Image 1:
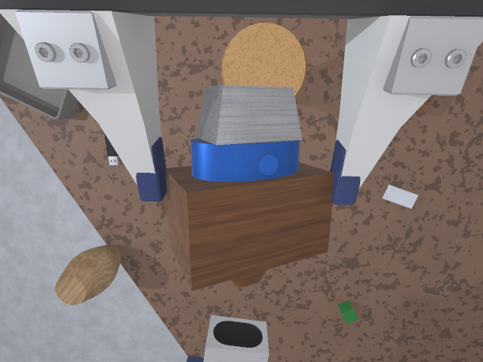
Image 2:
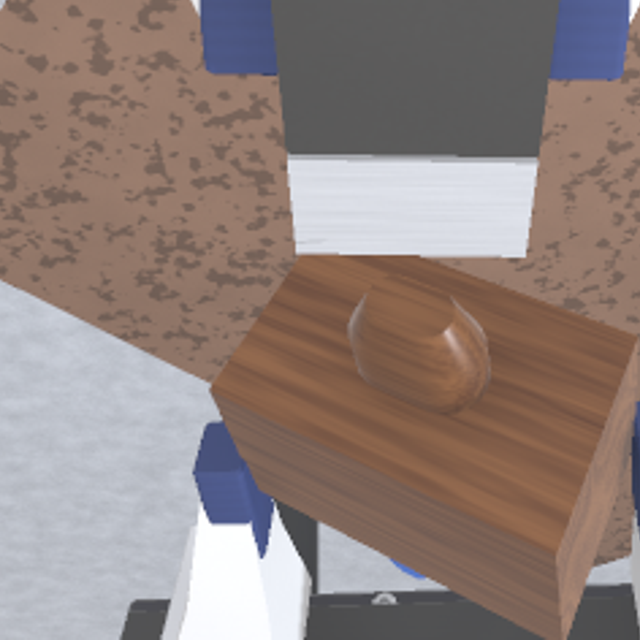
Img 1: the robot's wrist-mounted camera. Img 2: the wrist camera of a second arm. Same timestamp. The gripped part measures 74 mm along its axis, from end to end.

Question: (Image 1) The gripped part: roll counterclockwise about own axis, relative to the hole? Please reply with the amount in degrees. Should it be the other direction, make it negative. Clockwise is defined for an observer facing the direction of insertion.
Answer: 27
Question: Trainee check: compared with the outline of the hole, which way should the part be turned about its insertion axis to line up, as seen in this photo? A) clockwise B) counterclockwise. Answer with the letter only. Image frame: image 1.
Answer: A
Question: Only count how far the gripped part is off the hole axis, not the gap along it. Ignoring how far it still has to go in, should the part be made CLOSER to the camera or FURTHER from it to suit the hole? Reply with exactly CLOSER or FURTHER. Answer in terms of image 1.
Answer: CLOSER
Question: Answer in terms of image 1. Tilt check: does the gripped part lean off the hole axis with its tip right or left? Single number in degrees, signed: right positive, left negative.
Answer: 8
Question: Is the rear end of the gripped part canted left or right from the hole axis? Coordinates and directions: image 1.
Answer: left
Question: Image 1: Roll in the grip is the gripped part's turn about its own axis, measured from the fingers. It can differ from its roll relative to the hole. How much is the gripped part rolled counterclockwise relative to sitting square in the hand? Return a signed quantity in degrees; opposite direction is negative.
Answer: 27
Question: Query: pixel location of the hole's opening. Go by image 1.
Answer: (238, 333)
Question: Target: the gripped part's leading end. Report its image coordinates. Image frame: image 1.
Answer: (246, 279)
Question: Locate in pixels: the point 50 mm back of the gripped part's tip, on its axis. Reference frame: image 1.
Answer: (248, 157)
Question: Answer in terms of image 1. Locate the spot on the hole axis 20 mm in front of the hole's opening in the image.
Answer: (244, 293)
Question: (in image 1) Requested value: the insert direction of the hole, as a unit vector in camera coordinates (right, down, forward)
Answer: [-0.14, 0.95, 0.27]
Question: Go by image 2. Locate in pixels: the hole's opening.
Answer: (411, 194)
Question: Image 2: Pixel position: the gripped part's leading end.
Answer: (409, 305)
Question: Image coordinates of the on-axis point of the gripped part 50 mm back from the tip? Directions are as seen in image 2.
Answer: (447, 479)
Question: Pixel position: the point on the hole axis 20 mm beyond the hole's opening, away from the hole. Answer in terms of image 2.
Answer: (410, 295)
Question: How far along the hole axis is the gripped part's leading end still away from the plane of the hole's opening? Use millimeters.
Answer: 25.0 mm
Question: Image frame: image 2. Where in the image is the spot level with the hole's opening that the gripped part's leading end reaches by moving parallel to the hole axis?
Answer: (411, 181)
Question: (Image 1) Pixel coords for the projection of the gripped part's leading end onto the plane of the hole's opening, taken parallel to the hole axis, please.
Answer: (238, 330)
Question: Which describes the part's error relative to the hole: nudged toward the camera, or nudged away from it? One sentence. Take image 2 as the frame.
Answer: It's nudged away from the camera.
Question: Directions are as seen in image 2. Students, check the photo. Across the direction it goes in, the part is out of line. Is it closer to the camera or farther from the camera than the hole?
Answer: Farther
